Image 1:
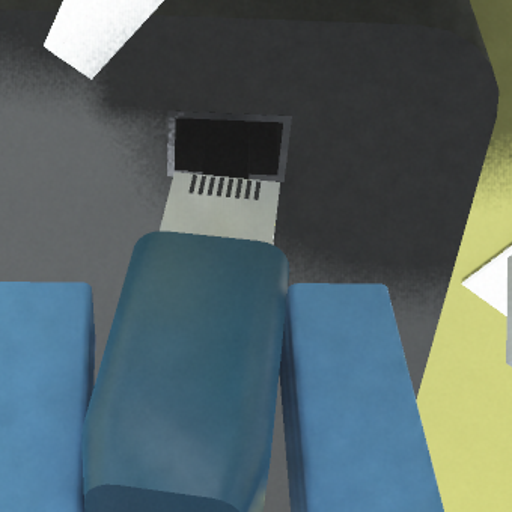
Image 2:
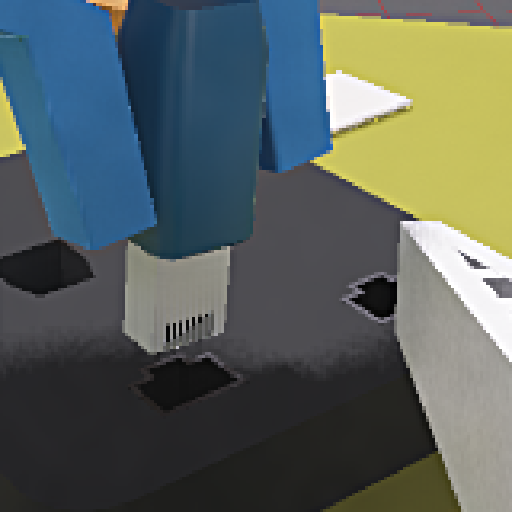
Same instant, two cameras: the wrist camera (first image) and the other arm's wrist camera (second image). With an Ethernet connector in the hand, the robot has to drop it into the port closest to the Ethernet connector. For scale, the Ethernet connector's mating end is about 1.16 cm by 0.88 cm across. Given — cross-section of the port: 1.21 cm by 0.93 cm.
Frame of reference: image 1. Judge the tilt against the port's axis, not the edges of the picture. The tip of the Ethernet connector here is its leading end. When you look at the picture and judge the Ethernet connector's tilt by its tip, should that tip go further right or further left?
The tip should go further left.

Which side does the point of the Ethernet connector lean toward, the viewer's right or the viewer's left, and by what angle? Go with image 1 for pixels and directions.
The viewer's right, 5°

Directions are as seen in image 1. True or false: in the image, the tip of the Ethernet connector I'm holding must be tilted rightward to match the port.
False

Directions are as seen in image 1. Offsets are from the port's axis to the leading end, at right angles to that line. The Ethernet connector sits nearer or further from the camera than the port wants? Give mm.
Further, 2.8 mm.

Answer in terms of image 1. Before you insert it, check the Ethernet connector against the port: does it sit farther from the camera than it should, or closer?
Farther
